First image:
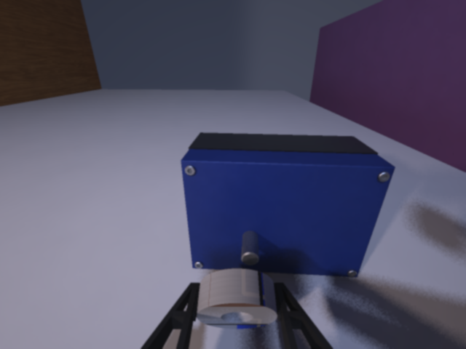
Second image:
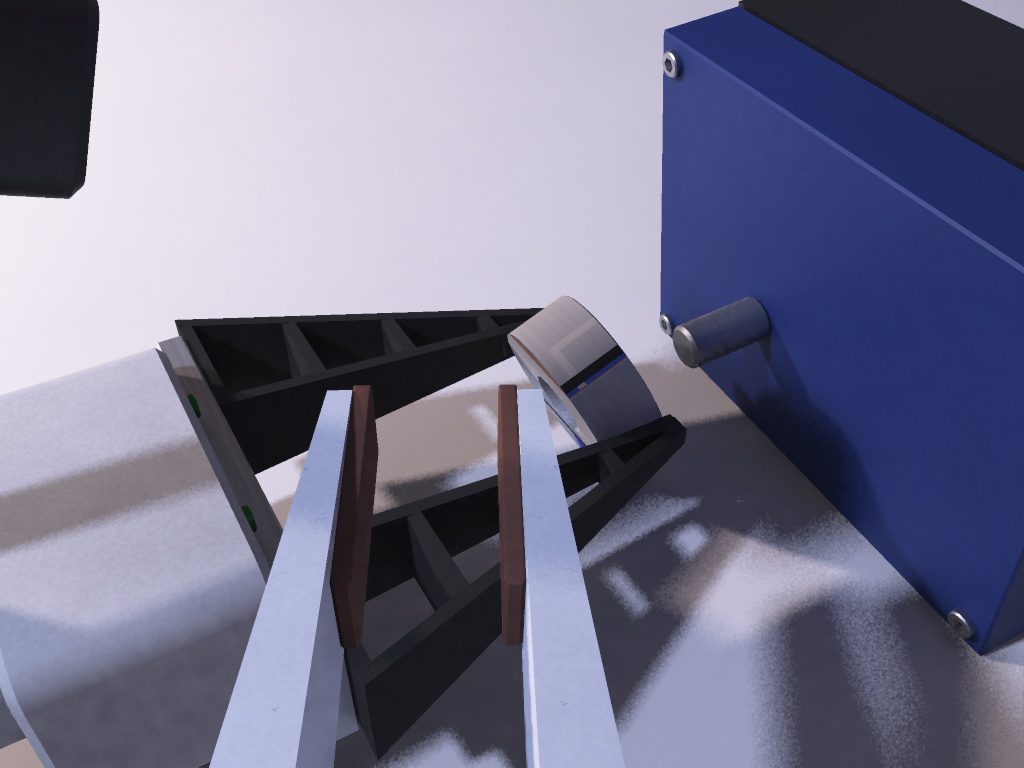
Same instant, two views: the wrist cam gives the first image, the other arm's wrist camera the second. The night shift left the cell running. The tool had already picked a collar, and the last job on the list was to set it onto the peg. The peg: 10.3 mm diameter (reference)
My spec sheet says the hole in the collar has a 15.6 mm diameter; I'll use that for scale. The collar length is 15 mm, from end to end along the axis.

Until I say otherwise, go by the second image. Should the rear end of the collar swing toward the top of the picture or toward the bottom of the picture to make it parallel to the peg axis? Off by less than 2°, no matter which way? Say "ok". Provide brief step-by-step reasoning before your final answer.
Leading end at [611, 364]
10 mm back along its center line: [576, 390]
If it were straight, that would be at [573, 380]
The difference has a component of 10.1 px toward the bottom of the picture
At about 4.43 px/mm, that's 10.1 / 4.43 = 2.3 mm
Its rear end leans asin(2.3 / 10) = 13° that way, so its leading end points toward the top of the picture
Answer: up
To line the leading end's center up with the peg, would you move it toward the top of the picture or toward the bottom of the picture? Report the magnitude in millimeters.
down, 2.8 mm
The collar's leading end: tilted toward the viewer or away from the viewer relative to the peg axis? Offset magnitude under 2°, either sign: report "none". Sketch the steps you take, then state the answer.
If it were straight, the collar would be seen about 69° from end-on
It's seen about 79° from end-on
Its rear end leans 79 - 69 = 10° away from the viewer, so its leading end points toward the viewer
Answer: toward
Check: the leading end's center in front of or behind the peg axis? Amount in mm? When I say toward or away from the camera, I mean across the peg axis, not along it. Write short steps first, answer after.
The second image: leading end at [611, 364], peg at [683, 348]
The first image: leading end at [236, 284], peg at [250, 259]
Let g be the gap along the axis, d the offset away from the second image's camera, and s the offset downward in the second image
s ≈ -2.8 mm
In the second image it looks 16.2 mm out along the axis: 0.91 g + 0.42 d = 16.2
In the first image it looks -6.9 mm across the axis (right is positive): -0.7 d + 0.72 s = -6.9
Solving: g = 14.6 mm, d = 7.0 mm
Answer: behind, 7.0 mm
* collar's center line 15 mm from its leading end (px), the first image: [236, 316]
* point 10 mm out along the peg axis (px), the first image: [249, 274]
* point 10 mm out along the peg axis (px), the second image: [645, 364]
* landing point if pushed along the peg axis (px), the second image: [666, 341]
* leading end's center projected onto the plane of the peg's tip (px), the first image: [238, 263]
